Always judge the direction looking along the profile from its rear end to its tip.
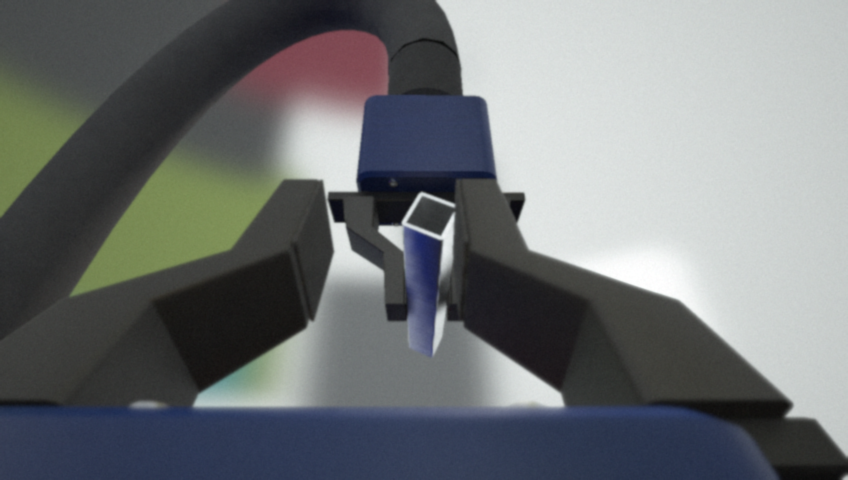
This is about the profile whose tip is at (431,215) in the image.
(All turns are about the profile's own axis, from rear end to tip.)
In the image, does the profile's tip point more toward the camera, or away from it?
toward
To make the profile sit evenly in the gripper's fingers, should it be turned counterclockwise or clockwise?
clockwise
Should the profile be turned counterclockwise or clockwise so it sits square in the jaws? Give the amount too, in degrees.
clockwise, 25 deg
